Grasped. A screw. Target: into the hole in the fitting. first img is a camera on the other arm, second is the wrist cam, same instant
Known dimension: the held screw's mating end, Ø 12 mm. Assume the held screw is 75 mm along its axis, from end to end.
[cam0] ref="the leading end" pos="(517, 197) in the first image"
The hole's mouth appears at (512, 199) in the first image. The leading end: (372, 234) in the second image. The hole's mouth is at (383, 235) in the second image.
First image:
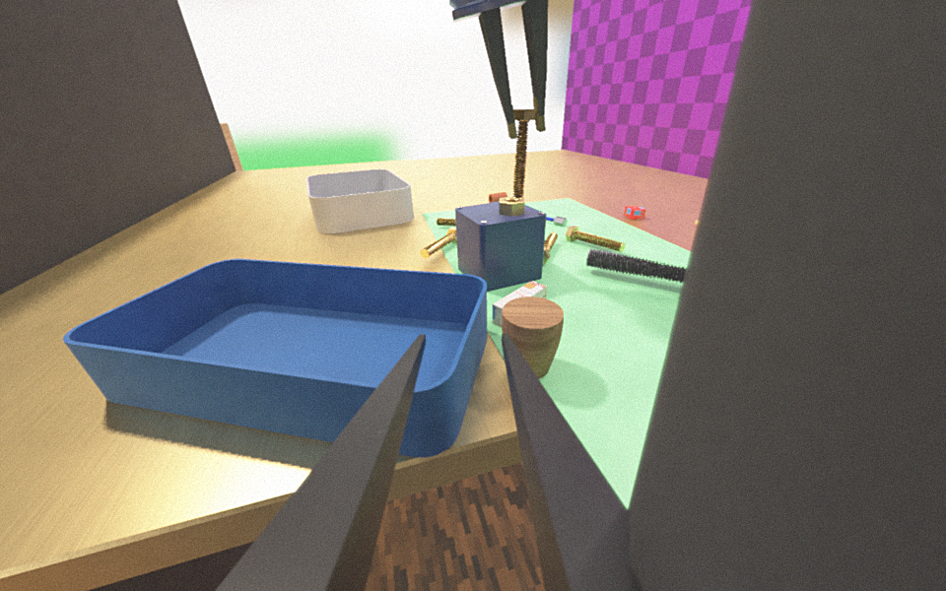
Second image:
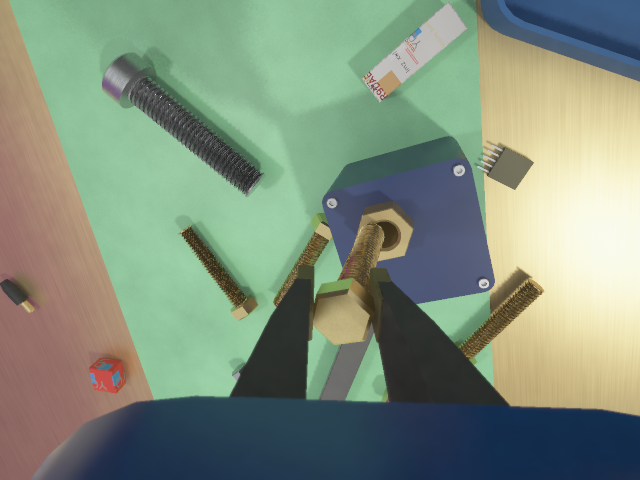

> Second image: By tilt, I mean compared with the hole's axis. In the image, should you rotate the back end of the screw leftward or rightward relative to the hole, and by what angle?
Rightward, 2.4°

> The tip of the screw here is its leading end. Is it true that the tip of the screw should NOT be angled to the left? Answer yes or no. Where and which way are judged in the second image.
no

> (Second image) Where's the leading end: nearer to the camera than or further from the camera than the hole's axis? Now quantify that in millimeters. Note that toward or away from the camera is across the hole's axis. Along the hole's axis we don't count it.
0 mm
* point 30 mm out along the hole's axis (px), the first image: (513, 167)
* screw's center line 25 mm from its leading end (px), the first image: (519, 170)
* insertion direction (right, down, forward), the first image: [0.03, 0.87, 0.48]
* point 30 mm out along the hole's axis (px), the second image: (378, 262)
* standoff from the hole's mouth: 2 mm
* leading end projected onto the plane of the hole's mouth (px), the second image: (372, 233)
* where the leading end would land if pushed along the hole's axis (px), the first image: (517, 199)

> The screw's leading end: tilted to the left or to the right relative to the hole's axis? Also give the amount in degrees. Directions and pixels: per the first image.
2.3 degrees left

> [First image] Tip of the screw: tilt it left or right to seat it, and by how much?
Right by 2.3°

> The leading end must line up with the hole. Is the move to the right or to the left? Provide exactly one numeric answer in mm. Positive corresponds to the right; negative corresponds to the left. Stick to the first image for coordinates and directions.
-5
